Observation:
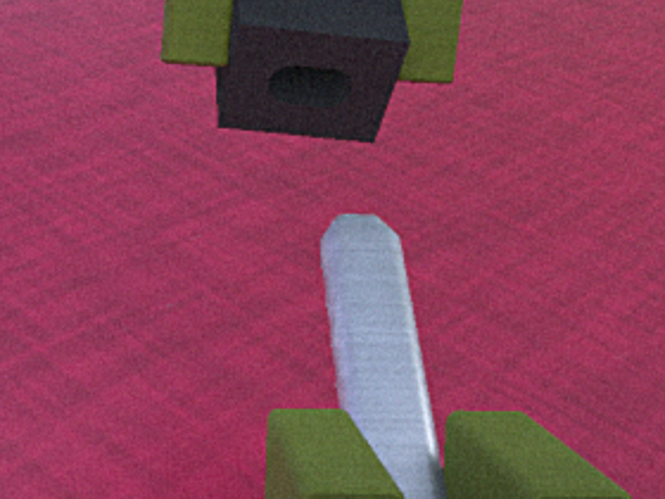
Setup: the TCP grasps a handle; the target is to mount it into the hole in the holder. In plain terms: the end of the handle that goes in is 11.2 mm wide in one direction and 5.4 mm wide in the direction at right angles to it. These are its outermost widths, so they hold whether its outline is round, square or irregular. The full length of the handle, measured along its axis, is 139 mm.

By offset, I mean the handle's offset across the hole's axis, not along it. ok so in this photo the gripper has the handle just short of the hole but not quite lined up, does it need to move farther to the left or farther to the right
farther to the left
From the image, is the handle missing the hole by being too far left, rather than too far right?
No
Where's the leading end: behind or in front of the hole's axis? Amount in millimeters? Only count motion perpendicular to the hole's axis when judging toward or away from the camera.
1.2 mm behind
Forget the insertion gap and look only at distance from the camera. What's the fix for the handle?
Move it toward the camera.
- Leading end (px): (356, 222)
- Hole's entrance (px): (310, 86)
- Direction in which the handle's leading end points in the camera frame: [0.01, -0.76, 0.65]
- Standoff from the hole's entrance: 29.9 mm
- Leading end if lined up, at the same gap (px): (327, 220)
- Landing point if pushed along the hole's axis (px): (336, 88)
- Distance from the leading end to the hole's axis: 4.1 mm
